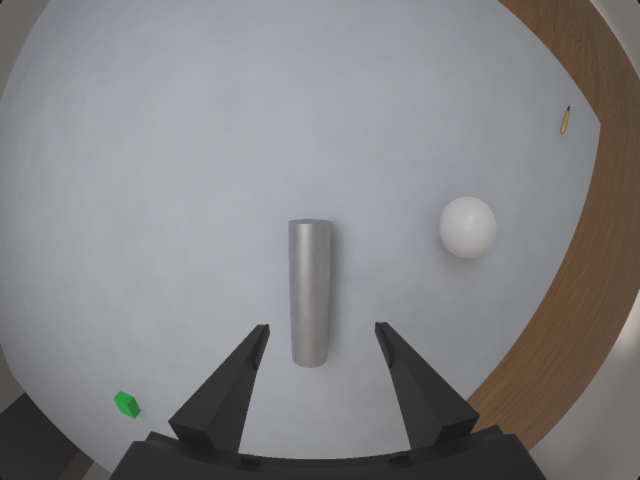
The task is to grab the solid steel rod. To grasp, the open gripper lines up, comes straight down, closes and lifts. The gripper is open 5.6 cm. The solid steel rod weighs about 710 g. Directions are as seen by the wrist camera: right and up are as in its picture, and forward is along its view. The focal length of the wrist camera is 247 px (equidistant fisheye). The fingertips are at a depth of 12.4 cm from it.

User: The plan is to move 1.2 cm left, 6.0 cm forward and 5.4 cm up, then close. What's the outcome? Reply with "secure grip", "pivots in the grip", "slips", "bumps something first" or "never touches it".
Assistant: pivots in the grip

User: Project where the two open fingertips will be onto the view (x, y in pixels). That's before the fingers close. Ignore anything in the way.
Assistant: [268, 230] and [342, 229]
